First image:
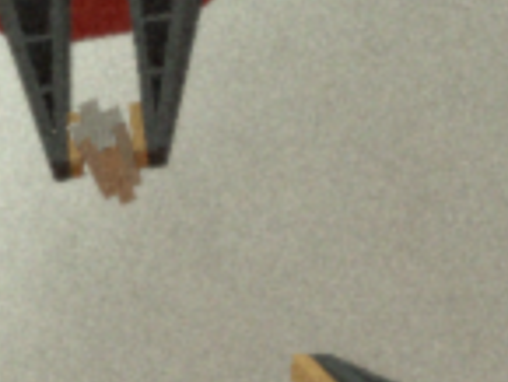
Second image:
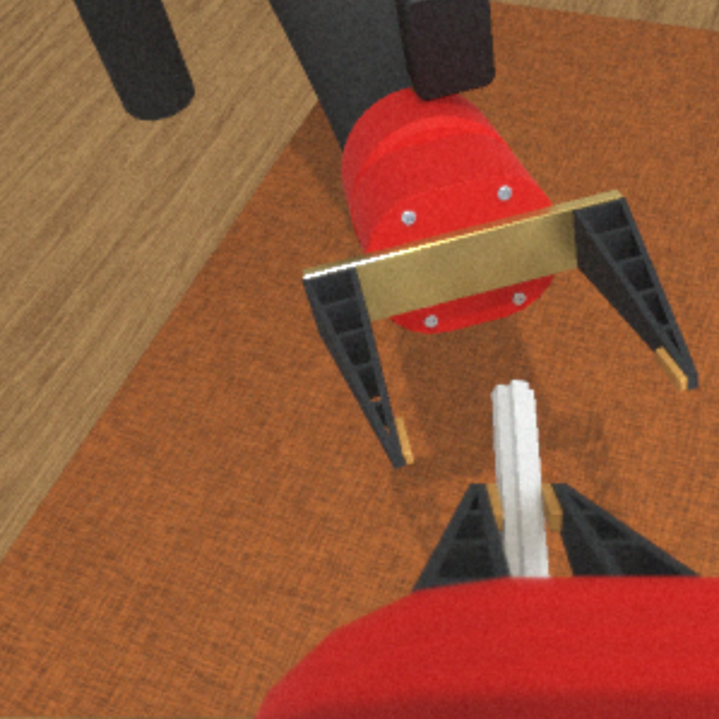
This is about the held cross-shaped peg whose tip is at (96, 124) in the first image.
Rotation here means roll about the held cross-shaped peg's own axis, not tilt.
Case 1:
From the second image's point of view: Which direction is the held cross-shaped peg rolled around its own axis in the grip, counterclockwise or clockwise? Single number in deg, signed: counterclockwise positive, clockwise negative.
-17
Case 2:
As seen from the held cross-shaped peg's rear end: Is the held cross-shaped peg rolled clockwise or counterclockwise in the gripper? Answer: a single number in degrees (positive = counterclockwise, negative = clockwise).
-17
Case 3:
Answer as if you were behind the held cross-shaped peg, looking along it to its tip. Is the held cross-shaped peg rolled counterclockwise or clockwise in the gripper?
clockwise
